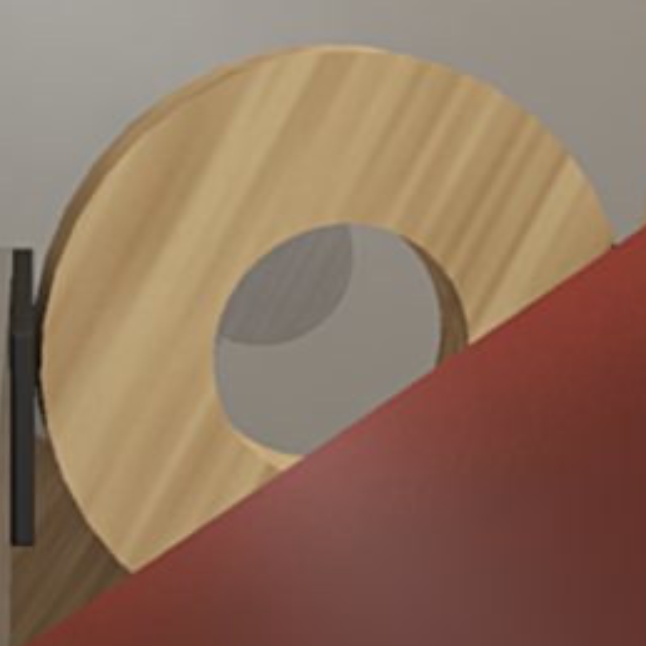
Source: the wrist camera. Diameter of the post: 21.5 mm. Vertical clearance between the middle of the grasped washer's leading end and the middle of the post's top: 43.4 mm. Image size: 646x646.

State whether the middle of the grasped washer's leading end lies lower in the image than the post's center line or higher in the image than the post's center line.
Higher
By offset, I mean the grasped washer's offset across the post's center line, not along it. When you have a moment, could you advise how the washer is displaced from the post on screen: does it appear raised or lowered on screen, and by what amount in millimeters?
Raised, 1.7 mm
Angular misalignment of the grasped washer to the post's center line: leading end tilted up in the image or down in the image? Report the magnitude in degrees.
0.3° up
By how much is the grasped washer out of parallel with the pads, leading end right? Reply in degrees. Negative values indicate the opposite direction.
-7.3
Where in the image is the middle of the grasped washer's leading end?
(319, 334)
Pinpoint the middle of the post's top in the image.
(262, 257)
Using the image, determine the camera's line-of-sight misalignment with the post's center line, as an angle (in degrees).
14.0
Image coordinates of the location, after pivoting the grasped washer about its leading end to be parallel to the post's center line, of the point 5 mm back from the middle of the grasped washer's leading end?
(329, 348)
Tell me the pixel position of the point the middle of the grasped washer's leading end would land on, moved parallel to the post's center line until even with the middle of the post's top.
(256, 243)
